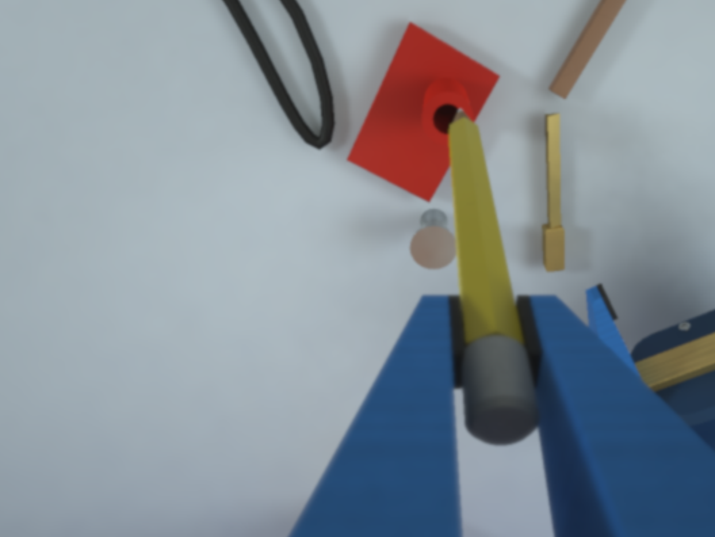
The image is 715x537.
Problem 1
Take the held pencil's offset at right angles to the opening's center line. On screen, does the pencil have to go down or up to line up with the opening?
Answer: Down
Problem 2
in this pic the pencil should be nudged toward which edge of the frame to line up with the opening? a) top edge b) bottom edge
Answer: b
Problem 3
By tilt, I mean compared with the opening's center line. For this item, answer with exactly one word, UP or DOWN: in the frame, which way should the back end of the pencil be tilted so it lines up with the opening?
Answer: UP
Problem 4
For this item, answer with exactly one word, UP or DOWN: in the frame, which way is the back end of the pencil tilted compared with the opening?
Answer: DOWN
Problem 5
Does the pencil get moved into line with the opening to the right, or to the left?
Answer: left
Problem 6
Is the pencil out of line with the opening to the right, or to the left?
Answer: right
